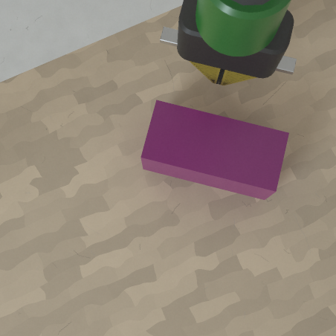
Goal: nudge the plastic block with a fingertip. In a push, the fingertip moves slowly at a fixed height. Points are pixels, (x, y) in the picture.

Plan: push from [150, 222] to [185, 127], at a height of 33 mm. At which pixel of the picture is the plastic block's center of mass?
[212, 151]

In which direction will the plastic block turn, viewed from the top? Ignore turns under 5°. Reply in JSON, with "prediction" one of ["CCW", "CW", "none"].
{"prediction": "CW"}
